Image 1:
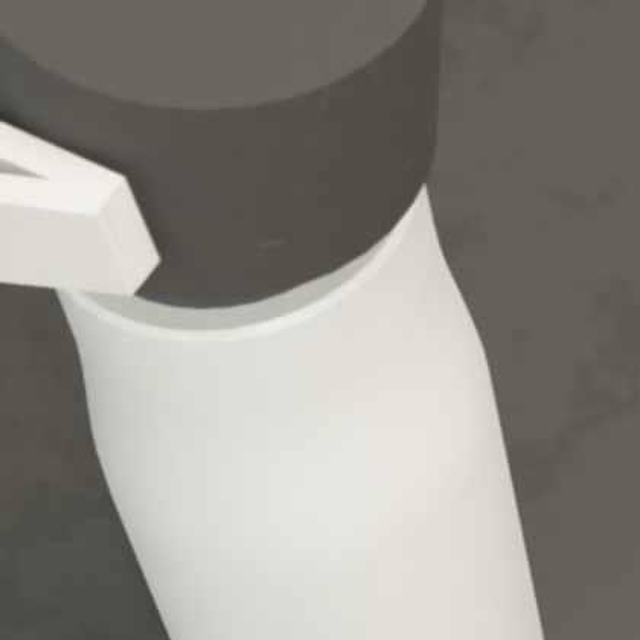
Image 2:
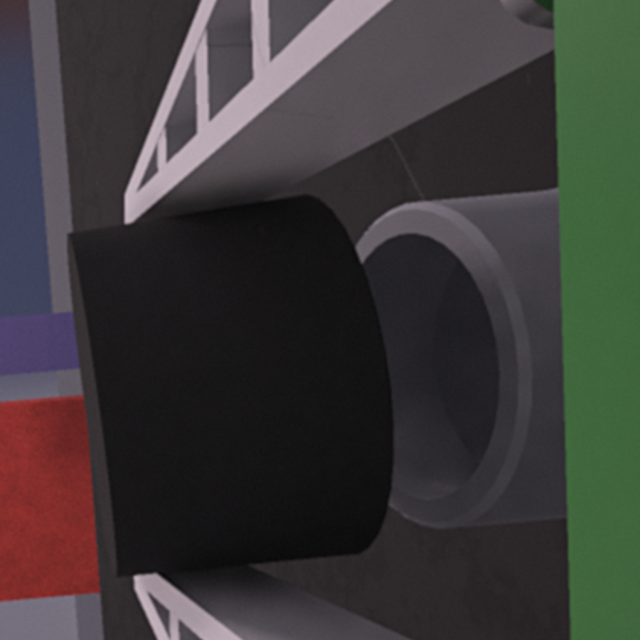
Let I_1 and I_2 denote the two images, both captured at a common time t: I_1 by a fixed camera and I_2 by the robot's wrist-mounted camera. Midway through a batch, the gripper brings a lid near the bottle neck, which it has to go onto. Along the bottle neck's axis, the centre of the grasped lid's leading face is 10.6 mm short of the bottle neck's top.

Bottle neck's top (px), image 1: (226, 184)
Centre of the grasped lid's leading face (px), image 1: (213, 120)
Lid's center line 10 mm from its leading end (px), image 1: (210, 56)
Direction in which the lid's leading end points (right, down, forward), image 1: [-0.12, 0.52, 0.85]
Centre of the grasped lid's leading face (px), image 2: (320, 374)
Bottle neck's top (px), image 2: (407, 366)
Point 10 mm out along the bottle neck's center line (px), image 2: (329, 373)
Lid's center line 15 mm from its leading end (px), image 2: (200, 389)
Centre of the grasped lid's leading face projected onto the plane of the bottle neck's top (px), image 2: (402, 366)
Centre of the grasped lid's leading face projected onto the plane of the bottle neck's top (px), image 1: (234, 188)
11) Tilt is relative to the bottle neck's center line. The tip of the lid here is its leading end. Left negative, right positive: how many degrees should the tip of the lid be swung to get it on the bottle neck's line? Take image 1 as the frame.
9°
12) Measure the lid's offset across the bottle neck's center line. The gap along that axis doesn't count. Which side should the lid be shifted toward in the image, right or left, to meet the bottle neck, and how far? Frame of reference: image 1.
Left, 0.7 mm
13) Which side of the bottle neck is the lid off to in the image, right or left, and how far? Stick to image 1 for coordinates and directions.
Right, 0.7 mm
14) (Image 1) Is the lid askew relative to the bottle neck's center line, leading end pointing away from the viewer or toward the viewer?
Away
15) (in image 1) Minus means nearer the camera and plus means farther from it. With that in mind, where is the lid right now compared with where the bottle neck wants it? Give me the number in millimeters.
-0.8 mm
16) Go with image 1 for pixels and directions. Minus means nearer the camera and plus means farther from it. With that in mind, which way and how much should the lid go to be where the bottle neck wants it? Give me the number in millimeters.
+0.8 mm
